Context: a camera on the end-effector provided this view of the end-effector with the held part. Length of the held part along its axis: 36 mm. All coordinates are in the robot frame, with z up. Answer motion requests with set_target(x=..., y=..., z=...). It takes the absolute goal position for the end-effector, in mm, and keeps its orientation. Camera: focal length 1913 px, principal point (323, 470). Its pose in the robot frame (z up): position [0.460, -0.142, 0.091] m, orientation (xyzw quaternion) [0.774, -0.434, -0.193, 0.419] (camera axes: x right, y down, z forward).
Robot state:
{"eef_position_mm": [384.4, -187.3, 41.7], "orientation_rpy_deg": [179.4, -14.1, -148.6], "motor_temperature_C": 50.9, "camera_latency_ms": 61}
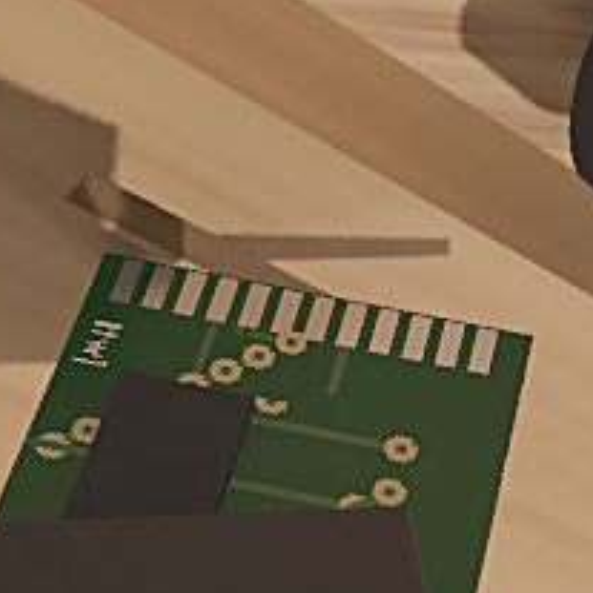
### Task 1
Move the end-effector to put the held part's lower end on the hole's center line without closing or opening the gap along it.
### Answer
set_target(x=380.2, y=-186.1, z=41.7)
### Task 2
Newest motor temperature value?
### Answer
50.9 C
